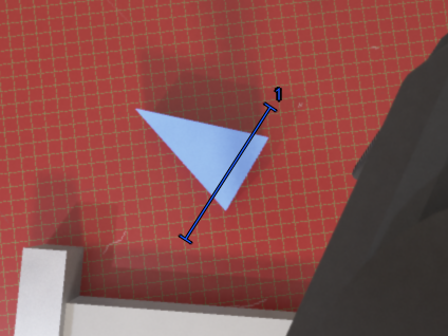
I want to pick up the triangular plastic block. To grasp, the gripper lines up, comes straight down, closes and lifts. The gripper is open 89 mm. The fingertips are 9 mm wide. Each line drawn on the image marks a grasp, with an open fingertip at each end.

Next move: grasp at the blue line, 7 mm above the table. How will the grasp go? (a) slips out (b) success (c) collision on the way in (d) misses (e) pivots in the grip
b
